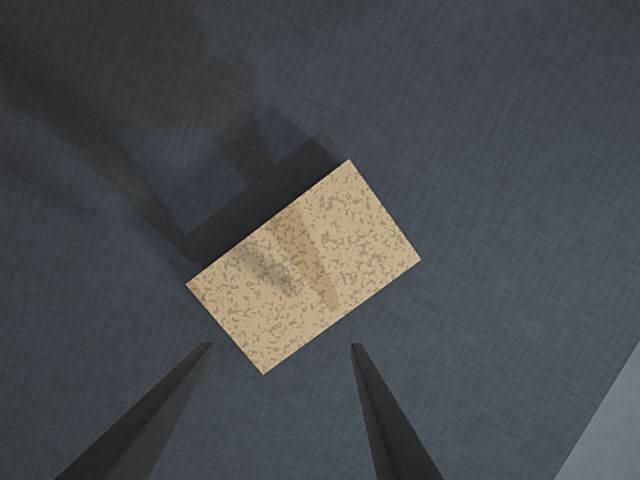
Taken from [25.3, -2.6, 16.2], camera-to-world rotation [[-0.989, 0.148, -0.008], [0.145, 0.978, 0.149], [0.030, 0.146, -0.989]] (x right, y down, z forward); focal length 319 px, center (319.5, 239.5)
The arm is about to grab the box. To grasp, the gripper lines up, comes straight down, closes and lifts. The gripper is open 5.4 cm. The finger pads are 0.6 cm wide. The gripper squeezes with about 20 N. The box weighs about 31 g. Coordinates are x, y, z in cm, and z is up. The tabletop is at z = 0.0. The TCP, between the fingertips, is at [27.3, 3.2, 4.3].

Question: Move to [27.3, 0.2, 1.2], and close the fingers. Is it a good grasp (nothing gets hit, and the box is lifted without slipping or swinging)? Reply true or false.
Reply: false

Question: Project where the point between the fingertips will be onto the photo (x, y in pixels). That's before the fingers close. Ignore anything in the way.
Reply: [278, 257]

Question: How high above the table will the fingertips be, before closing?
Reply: 1.2 cm

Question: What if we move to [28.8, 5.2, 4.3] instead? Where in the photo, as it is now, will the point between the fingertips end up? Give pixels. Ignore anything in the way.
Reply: [254, 399]
